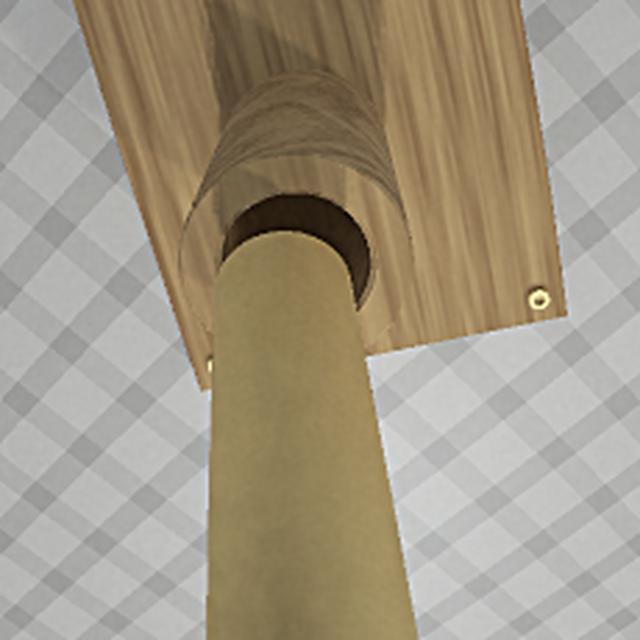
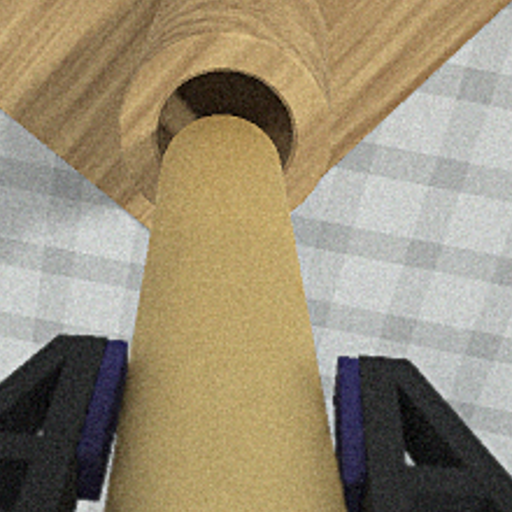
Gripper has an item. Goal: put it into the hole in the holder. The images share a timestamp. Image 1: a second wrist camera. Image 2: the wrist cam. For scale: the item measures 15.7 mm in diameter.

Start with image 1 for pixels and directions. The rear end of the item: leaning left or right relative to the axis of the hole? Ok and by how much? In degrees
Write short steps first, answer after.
Leading end at (282, 284)
50 mm back along its center line: (311, 632)
If it were straight, that would be at (254, 570)
The difference has a component of 62.2 px right
At about 13.75 px/mm, that's 62.2 / 13.75 = 4.5 mm
Its rear end leans asin(4.5 / 50) = 5° that way, so its leading end points left
Answer: Right, 5°

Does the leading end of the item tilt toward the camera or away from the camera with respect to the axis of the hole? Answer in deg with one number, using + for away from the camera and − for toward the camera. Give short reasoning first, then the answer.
If it were straight, the item would be seen about 23° from end-on
It's seen about 31° from end-on
Its rear end leans 31 - 23 = 8° away from the camera, so its leading end points toward the camera
Answer: -8
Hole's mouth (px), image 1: (295, 266)
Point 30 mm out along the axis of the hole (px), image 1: (286, 385)
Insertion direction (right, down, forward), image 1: [-0.01, -0.52, 0.85]
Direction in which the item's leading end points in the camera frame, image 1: [-0.08, -0.63, 0.77]
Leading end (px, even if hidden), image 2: (221, 170)
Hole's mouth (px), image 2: (224, 138)
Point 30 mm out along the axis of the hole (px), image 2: (207, 241)
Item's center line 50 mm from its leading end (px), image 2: (222, 329)
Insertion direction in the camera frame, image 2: [0.09, -0.50, 0.86]
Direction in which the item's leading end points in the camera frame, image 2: [0.03, -0.38, 0.93]
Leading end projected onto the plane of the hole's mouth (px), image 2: (224, 147)
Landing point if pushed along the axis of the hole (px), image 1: (285, 260)

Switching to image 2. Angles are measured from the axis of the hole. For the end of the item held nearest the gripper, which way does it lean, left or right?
right

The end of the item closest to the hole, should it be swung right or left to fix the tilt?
It should be swung right.
